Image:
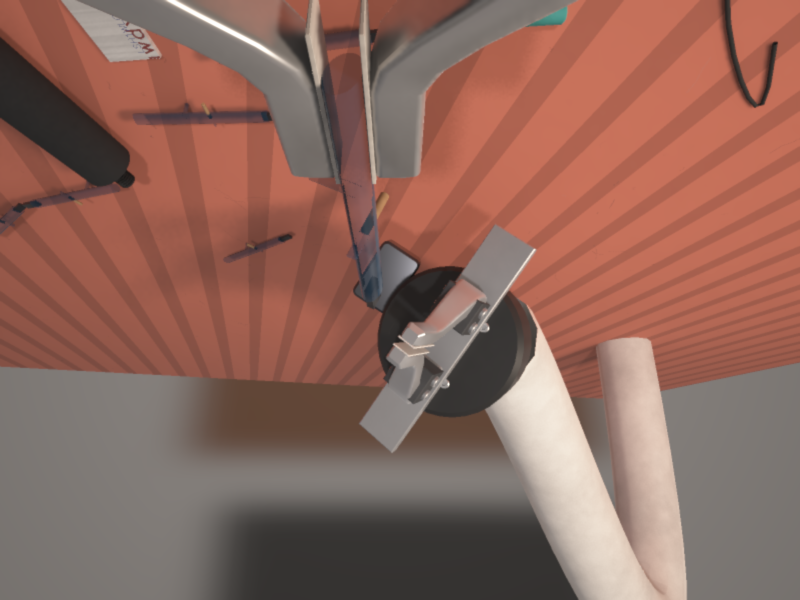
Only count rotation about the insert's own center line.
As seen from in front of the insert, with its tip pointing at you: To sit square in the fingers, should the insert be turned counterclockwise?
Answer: No
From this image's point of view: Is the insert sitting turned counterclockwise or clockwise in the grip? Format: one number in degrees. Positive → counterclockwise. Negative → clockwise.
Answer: -24
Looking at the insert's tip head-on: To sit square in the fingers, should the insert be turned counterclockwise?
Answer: No
